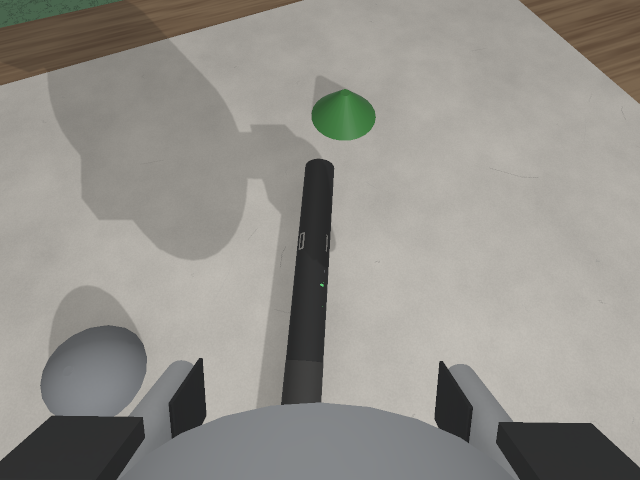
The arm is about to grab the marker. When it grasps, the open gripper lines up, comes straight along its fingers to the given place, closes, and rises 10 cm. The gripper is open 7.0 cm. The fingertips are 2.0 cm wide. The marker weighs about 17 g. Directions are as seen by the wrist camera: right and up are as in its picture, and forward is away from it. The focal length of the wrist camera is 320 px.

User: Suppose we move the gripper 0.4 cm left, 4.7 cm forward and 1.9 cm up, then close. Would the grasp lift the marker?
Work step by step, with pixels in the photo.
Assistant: Open fingertips: (233, 297) and (389, 299)
Their height above the table: 1.1 cm
Way in: clear.
The fingers overlap it by 1.3 cm from their tips.
Width at the pads: 1.5 cm
Once gripped, the pads press on it head-on.
Weight: about 17 g
Center of mass: (309, 293)
The pads can hold that.
Answer: Yes.

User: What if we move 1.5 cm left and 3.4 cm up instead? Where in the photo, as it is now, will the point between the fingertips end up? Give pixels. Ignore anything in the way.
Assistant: (270, 275)

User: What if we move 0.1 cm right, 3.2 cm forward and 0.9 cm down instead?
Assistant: (323, 373)
